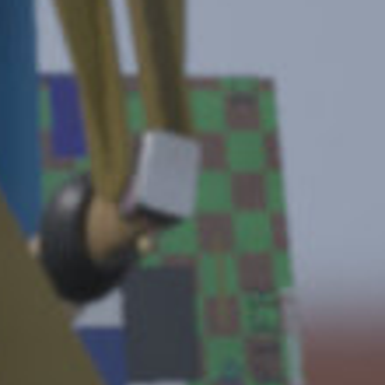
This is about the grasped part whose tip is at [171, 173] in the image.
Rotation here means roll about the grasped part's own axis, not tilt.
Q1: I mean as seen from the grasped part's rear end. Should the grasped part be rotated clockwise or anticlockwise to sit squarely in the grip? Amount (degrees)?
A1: clockwise, 16°
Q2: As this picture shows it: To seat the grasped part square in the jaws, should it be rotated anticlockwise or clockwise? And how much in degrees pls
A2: anticlockwise, 16°
